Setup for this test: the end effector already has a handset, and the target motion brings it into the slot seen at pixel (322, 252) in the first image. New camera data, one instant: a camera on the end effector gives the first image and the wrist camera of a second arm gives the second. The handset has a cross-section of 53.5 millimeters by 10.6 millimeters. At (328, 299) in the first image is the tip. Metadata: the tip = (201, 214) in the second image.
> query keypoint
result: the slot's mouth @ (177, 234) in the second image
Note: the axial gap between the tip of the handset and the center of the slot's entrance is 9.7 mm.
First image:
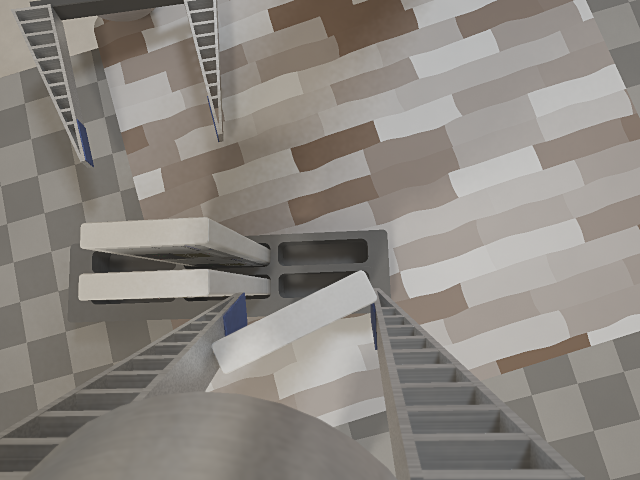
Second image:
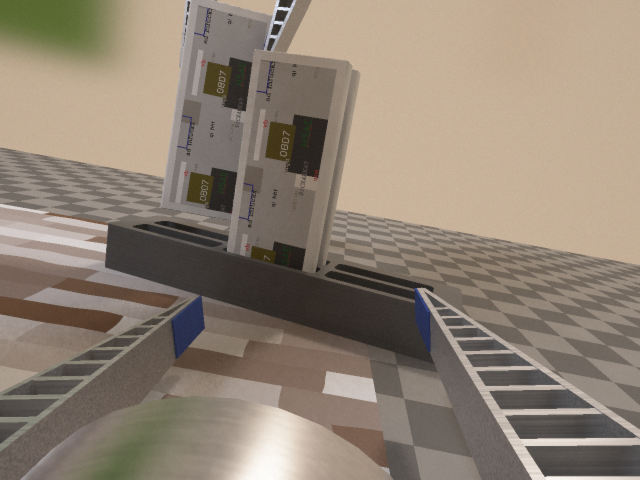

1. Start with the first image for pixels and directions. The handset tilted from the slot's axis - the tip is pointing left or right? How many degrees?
right, 1.2 degrees
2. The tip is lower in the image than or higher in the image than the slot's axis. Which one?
lower
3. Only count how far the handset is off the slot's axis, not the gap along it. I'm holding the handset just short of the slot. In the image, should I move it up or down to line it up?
up
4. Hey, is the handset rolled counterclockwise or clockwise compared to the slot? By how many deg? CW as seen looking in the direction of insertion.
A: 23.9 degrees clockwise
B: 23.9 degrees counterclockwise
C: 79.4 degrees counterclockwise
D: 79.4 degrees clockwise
B
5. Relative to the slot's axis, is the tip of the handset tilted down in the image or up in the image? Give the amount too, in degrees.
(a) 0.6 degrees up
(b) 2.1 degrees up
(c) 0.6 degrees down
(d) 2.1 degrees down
b
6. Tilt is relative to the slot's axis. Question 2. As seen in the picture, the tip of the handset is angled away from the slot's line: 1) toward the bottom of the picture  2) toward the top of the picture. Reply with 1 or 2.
2
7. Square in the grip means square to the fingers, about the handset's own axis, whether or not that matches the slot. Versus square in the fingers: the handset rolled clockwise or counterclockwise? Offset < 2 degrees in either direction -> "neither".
counterclockwise
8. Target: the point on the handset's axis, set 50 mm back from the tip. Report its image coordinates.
(320, 304)
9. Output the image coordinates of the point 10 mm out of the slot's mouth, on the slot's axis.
(321, 250)
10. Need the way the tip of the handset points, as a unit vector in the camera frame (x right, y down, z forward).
[0.10, 0.08, 0.99]
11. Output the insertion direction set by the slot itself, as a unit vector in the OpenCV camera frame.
[0.08, 0.12, 0.99]
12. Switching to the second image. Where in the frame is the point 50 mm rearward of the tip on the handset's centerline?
(213, 140)
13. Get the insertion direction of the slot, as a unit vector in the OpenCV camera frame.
[-0.17, 0.96, 0.20]
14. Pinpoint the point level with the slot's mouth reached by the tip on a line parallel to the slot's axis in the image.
(200, 228)
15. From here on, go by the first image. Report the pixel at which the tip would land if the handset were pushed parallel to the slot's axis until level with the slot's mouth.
(329, 299)
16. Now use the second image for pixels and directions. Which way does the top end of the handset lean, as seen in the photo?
Right
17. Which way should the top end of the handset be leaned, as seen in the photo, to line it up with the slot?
Left
